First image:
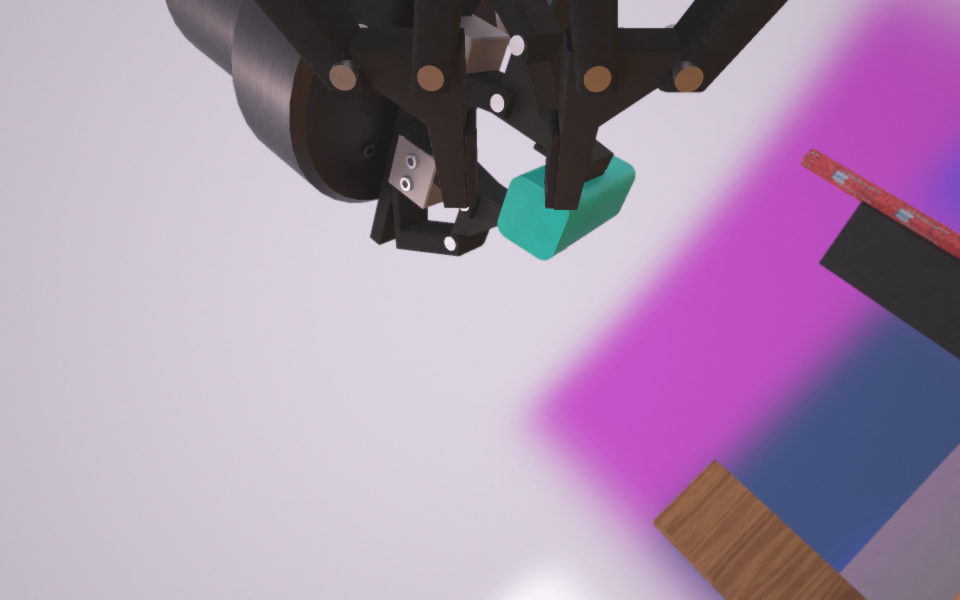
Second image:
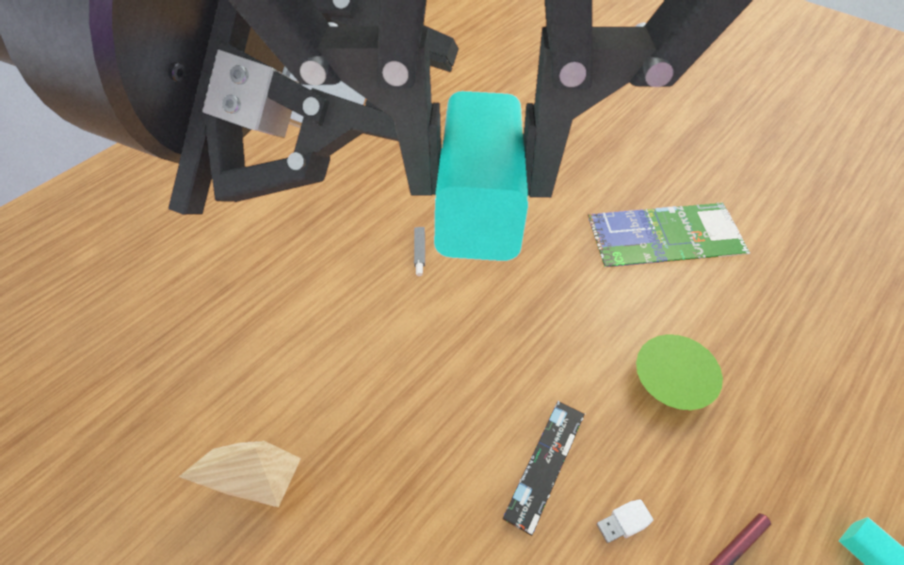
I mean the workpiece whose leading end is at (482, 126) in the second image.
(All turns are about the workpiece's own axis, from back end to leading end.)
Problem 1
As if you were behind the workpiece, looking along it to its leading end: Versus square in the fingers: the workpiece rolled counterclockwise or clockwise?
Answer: Clockwise
